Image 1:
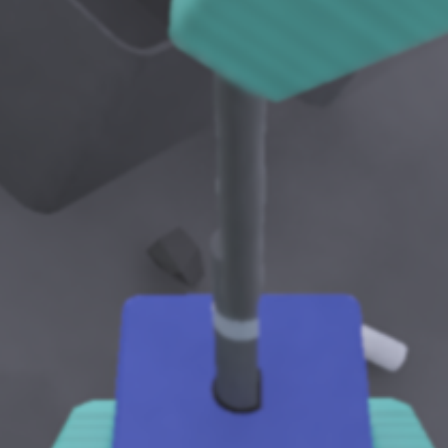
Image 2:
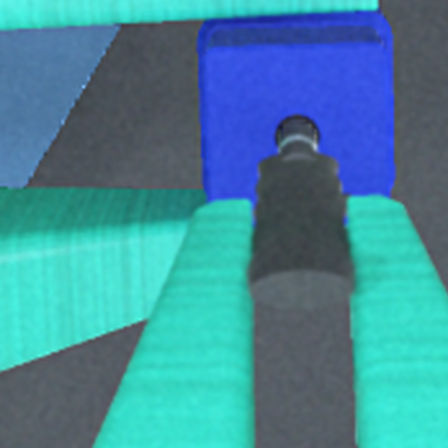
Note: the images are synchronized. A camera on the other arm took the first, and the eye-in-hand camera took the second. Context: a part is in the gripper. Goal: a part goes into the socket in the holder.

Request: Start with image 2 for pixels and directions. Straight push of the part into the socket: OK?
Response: Yes. It's lined up and straight, so push it straight in.
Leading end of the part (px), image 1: (242, 387)
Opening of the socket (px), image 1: (242, 388)
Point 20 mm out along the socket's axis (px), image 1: (240, 196)
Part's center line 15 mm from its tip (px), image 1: (241, 250)
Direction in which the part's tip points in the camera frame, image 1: [0.00, 0.66, 0.75]
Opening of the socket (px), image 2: (297, 136)
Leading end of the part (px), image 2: (297, 137)
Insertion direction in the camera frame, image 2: [0.00, -0.13, 0.99]
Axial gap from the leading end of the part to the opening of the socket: 0.2 mm
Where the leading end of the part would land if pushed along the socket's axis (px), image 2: (297, 136)
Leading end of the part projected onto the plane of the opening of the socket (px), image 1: (242, 388)
